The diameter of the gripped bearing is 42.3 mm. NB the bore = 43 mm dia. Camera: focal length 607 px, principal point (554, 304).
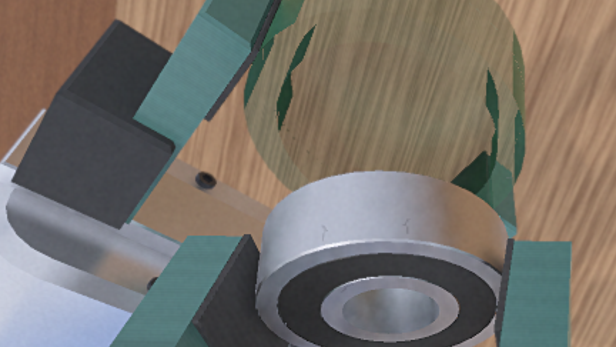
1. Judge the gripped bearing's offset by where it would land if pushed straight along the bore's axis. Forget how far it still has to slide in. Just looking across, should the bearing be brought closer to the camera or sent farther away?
closer

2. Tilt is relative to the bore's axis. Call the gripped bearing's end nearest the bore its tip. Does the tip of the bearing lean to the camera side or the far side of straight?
It leans to the camera side, by 6°.

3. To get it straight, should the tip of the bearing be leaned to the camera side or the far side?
Lean it 6° to the far side.

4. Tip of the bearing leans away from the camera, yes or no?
No

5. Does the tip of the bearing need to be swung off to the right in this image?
Yes.

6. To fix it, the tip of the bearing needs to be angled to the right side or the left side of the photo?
It needs to be angled to the right side.

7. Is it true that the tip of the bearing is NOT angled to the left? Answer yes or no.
no

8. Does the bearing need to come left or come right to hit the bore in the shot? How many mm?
Left, 3.7 mm

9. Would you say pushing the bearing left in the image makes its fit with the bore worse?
No

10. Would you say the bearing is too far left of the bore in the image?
No
